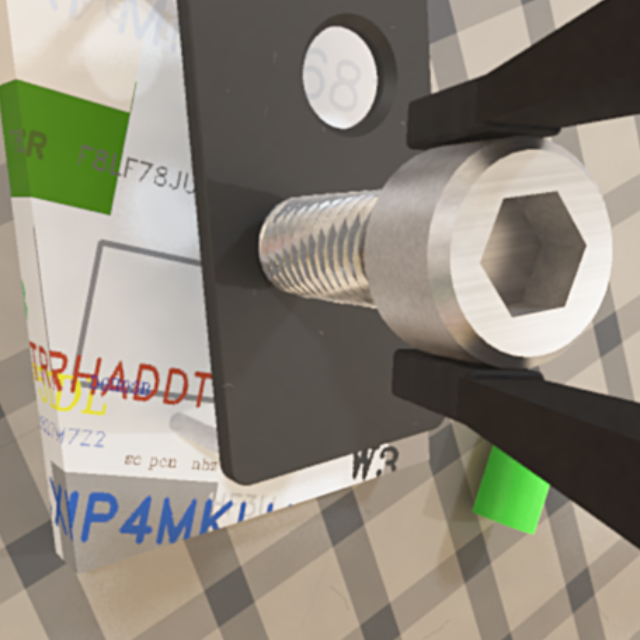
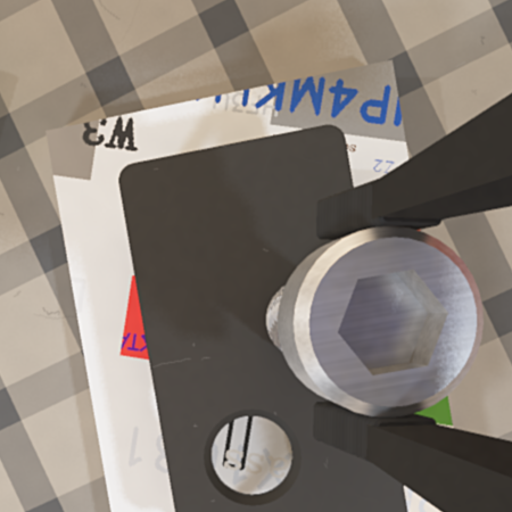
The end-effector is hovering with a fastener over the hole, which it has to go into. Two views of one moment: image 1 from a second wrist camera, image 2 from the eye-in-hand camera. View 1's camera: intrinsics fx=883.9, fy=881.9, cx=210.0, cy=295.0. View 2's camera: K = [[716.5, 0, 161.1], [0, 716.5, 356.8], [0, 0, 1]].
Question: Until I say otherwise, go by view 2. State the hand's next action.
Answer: Swing the fastener's tail end 7 degrees left, pivoting on its leading end. Move the fastener 12.6 mm left and 35.3 mm down in the image. Then push it straight in.
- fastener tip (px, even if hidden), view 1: [301, 246]
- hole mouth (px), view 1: [350, 75]
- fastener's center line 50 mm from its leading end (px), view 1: [466, 251]
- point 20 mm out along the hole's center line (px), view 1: [418, 63]
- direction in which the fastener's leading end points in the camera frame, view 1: [-0.38, -0.07, 0.92]
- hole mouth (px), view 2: [252, 457]
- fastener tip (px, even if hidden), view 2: [304, 319]
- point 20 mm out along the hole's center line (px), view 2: [254, 472]
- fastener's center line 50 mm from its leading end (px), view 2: [366, 321]
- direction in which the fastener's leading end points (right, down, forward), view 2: [-0.02, -0.06, 1.00]
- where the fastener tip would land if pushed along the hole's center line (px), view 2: [302, 319]
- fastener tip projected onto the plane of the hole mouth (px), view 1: [288, 245]
